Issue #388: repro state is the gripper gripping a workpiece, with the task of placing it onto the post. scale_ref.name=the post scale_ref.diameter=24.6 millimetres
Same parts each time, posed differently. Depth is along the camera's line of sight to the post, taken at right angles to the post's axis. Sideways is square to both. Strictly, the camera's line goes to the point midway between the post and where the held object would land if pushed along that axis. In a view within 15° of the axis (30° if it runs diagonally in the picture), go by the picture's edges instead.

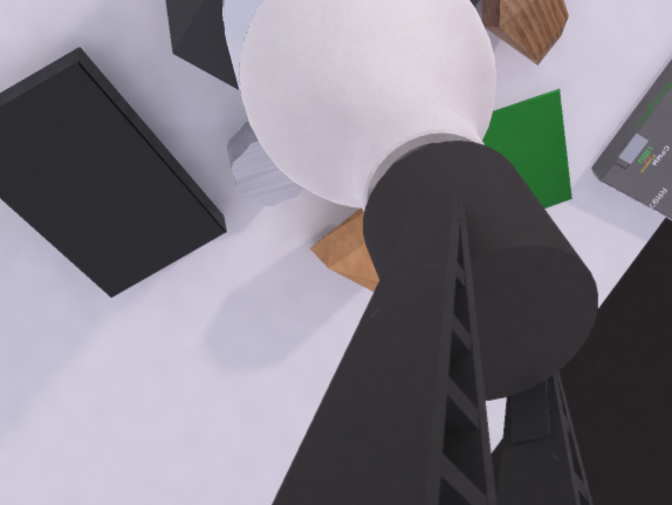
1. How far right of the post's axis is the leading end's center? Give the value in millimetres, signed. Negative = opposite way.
0.0
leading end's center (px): [445, 216]
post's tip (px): [433, 195]
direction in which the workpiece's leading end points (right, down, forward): [-0.34, -0.63, 0.70]

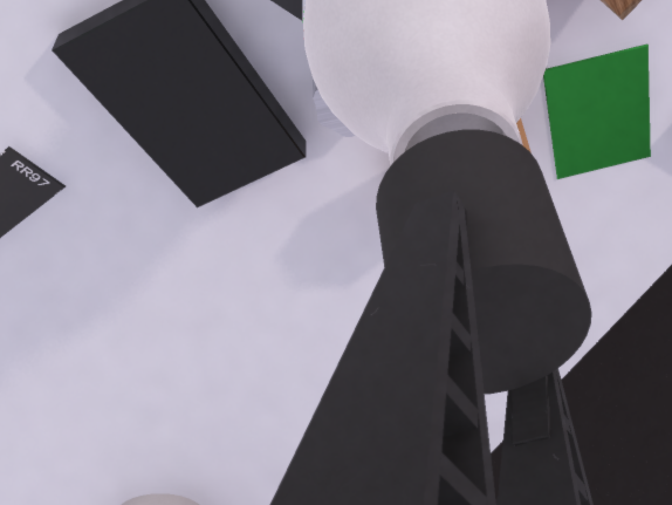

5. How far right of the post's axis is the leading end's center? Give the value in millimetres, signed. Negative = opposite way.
-1.0
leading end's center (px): [461, 199]
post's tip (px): [457, 161]
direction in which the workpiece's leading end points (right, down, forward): [-0.19, -0.75, 0.64]

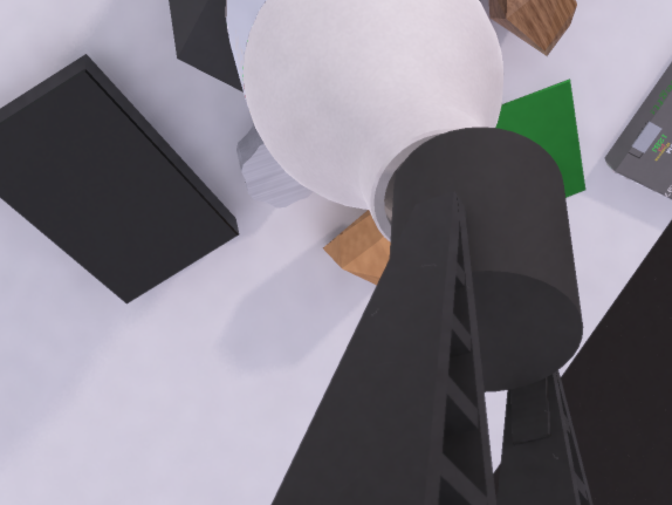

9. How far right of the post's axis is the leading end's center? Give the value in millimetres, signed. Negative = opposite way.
5.5
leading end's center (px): [479, 195]
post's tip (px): [441, 196]
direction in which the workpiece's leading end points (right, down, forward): [-0.03, -0.78, 0.62]

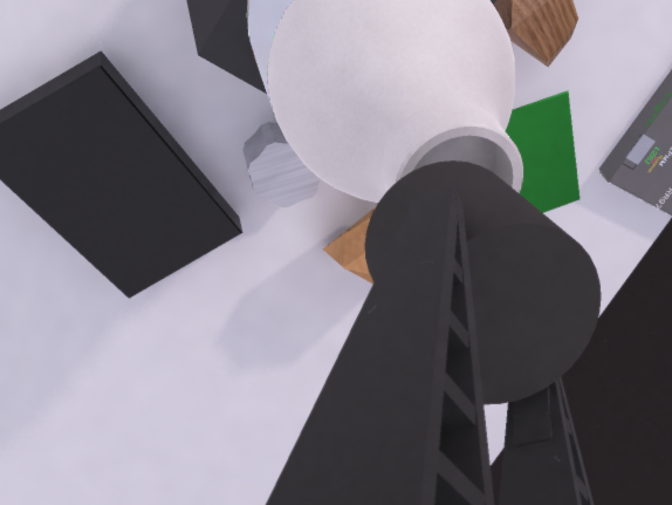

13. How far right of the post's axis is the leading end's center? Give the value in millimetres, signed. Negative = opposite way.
-7.1
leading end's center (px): [445, 241]
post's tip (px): [461, 187]
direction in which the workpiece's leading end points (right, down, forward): [-0.35, -0.45, 0.82]

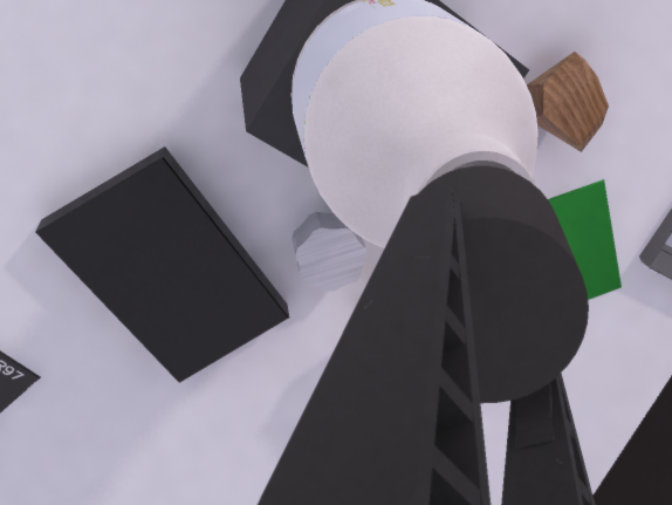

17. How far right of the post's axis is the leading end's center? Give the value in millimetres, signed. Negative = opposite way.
-2.9
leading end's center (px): [480, 246]
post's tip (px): [478, 213]
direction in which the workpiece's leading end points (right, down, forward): [-0.05, -0.41, 0.91]

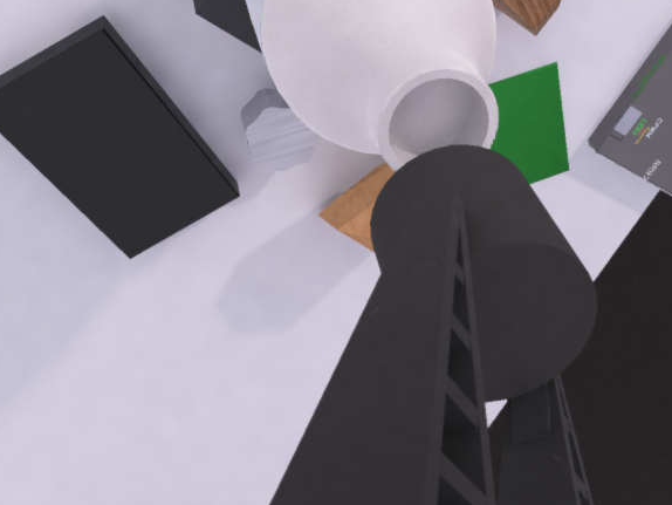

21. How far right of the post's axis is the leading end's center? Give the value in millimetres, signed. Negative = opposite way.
-6.6
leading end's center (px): [453, 221]
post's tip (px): [439, 128]
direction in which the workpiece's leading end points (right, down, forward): [-0.28, -0.60, 0.75]

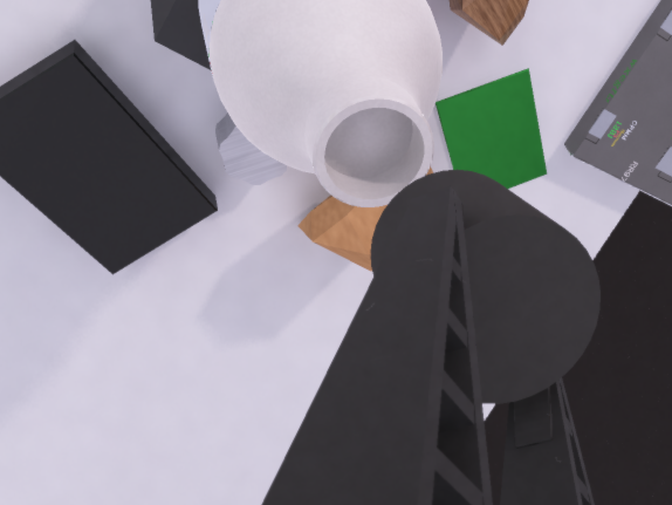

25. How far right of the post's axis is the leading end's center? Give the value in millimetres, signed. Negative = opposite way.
4.5
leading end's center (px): [451, 251]
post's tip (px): [375, 155]
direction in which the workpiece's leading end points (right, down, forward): [-0.31, -0.37, 0.87]

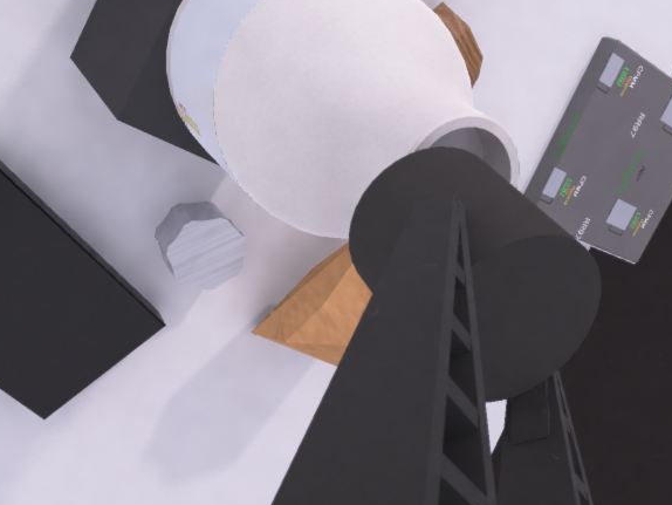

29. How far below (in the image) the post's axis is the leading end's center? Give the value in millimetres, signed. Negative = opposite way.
8.8
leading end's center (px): [428, 225]
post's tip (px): [462, 185]
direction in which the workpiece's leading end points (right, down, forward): [-0.48, -0.55, 0.68]
